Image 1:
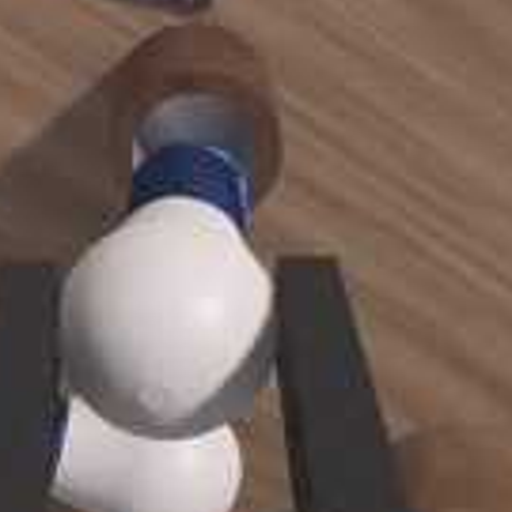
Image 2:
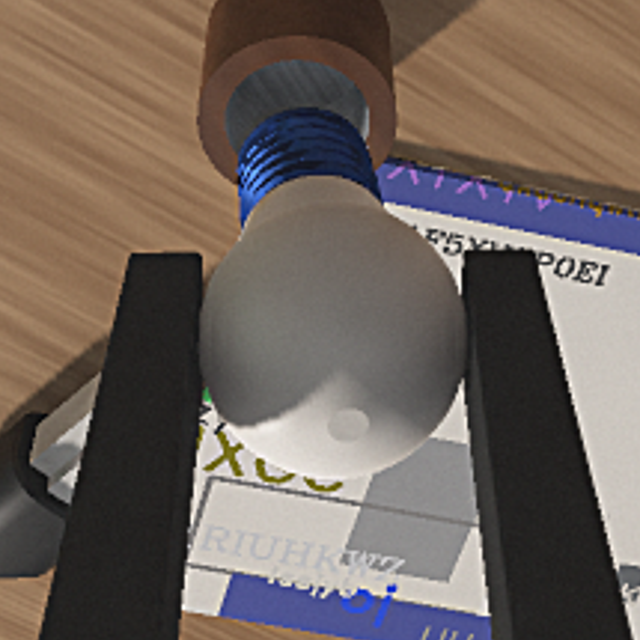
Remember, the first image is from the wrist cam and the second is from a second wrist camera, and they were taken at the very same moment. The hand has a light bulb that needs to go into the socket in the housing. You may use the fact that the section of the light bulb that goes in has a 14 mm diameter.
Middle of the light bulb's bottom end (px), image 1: (190, 188)
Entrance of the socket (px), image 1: (195, 152)
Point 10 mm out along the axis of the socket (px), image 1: (196, 187)
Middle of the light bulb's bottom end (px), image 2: (303, 163)
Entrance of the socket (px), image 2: (297, 122)
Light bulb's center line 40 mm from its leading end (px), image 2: (348, 424)
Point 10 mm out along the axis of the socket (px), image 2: (296, 177)
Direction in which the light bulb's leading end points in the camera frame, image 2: [-0.11, -0.38, 0.92]
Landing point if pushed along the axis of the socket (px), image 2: (303, 115)
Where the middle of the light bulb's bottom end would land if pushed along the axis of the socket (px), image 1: (189, 158)
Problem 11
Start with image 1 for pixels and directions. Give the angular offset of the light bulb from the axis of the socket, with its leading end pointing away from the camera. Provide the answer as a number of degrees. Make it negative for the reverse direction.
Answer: -5
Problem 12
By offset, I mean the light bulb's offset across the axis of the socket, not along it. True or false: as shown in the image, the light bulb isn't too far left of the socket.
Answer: False
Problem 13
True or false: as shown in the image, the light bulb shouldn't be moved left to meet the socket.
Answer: True
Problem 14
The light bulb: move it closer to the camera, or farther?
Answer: Closer
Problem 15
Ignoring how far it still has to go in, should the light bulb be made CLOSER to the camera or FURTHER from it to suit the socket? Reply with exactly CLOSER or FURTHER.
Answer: CLOSER
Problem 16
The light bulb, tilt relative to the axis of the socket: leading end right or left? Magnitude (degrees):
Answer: Right, 5 degrees
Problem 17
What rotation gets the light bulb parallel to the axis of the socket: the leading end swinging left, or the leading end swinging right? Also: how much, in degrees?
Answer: Left, 5 degrees
